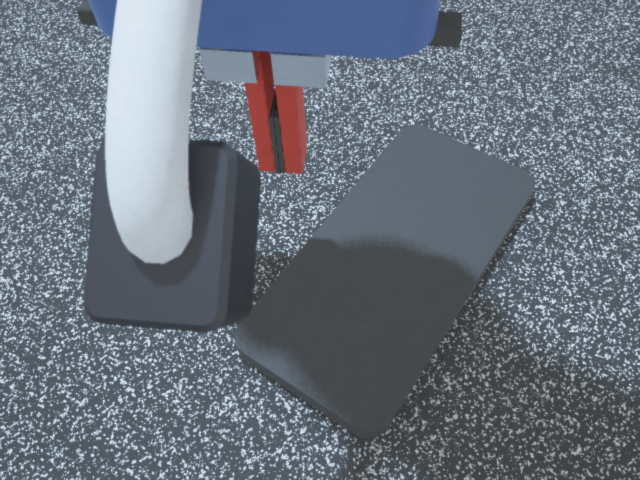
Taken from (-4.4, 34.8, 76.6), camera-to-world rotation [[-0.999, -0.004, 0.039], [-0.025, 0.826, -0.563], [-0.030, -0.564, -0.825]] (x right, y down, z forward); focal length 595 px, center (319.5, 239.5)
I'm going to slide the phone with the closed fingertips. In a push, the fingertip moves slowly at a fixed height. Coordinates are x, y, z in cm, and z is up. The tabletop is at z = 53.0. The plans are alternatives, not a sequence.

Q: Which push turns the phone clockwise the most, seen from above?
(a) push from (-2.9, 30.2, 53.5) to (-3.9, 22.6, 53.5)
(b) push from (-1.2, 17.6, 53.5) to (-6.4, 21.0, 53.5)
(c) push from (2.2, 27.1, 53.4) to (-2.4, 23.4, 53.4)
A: (a)

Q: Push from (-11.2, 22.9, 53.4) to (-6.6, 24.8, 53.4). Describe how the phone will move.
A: It slides, and turns clockwise by about 15° (seen from above).

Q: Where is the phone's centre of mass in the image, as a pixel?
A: (395, 257)

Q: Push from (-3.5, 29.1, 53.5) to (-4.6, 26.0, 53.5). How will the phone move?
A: It slides along with almost no turn.

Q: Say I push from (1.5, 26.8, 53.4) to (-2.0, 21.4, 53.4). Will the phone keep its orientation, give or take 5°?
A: No

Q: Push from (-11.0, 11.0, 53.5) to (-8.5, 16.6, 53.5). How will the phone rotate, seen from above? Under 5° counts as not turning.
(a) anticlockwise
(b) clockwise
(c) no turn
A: c

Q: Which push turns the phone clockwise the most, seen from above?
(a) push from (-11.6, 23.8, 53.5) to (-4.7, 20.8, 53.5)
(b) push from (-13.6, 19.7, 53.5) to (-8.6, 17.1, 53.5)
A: (a)
